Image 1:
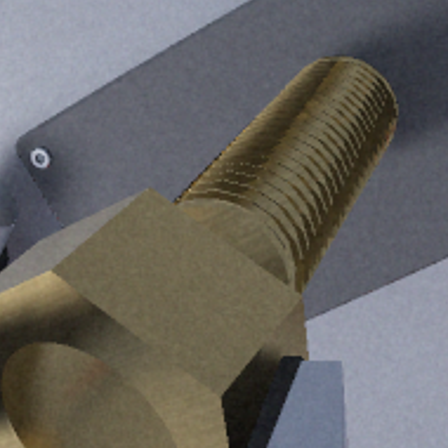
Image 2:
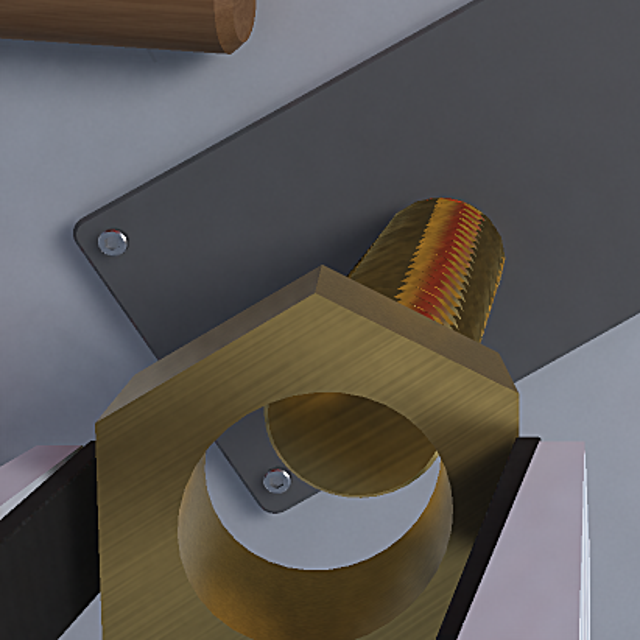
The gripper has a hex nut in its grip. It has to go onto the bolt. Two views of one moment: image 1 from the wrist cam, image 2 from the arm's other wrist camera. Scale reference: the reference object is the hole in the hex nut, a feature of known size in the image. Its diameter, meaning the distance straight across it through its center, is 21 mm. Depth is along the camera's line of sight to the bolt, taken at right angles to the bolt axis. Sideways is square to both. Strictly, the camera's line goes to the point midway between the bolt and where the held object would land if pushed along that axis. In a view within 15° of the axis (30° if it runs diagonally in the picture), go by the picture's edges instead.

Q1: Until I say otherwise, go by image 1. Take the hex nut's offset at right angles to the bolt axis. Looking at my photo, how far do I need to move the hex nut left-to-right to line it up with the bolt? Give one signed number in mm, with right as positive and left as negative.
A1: -0.6 mm
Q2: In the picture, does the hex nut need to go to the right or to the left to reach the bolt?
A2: It needs to go to the left.
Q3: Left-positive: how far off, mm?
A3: -0.6 mm
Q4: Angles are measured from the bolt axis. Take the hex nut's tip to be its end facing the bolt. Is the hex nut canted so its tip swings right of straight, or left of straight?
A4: Right
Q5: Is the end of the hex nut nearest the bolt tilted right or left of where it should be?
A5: right
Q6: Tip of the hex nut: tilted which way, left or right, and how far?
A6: 5° to the right
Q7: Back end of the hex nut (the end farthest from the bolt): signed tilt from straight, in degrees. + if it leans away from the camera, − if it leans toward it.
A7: 12°
